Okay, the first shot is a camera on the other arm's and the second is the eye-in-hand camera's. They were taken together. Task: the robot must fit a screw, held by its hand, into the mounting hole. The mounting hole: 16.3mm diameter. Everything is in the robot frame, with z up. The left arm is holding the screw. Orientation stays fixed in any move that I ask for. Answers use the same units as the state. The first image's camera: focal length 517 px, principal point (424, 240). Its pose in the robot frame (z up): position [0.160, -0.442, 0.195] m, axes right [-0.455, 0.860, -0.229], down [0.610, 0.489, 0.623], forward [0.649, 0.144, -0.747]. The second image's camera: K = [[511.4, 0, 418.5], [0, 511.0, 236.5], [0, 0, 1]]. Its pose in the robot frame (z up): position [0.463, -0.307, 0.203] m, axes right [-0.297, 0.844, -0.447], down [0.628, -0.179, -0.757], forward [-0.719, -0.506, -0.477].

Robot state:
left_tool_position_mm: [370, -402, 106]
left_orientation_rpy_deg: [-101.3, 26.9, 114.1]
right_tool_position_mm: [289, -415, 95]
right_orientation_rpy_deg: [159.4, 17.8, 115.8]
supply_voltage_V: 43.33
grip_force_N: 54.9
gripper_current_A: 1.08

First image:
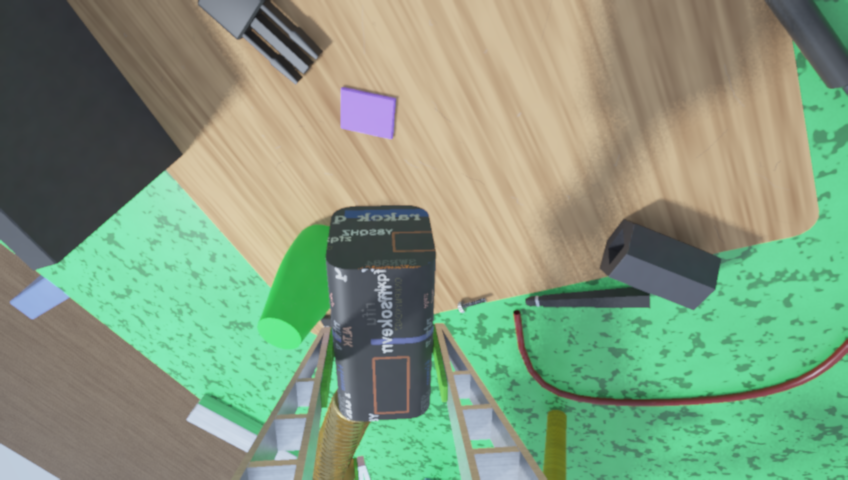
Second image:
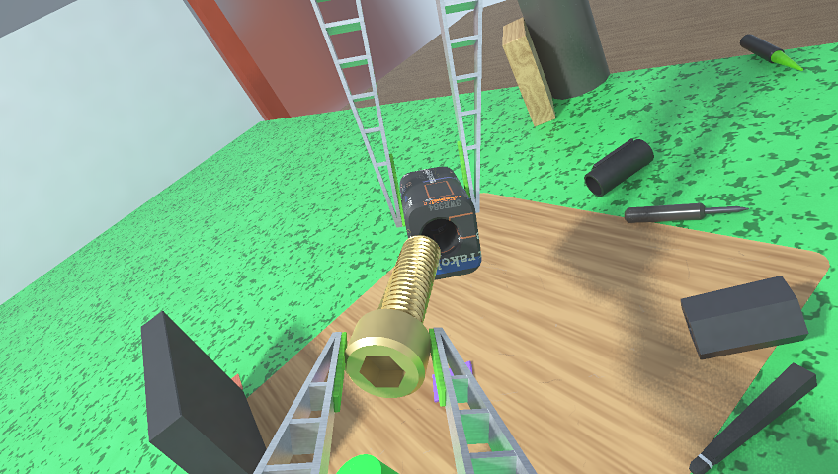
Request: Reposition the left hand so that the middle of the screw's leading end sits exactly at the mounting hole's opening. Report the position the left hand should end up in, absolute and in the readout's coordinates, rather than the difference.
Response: [359, -398, 103]
